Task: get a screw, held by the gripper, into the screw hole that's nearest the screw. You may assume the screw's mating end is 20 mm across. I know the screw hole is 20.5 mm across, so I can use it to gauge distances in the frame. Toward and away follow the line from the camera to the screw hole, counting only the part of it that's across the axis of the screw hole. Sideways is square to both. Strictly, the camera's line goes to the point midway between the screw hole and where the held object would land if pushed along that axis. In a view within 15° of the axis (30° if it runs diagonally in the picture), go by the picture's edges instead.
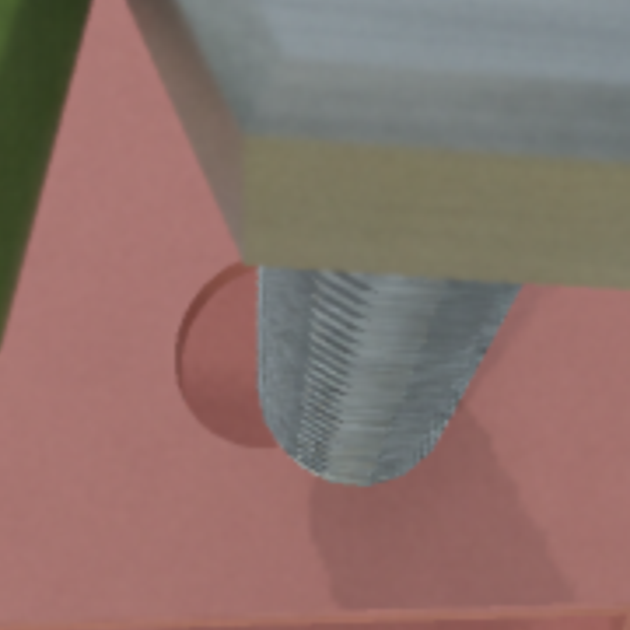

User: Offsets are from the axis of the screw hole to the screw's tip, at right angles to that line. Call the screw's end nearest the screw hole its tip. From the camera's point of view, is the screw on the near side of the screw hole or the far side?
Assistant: The near side.
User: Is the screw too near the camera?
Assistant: Yes
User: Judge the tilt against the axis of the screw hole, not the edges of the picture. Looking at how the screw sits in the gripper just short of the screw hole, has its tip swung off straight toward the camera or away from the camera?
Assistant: Its tip has swung 8° away from the camera.
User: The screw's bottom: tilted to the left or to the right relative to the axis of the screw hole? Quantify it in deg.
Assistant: left, 6 deg
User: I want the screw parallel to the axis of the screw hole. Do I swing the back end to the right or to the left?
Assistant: left
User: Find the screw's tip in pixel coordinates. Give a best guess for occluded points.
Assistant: (357, 380)
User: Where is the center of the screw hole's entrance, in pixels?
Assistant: (271, 346)
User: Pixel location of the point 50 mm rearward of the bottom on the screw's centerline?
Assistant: (397, 227)
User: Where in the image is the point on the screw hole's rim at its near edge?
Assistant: (304, 439)
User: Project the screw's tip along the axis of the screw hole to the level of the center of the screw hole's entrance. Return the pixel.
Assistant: (362, 398)
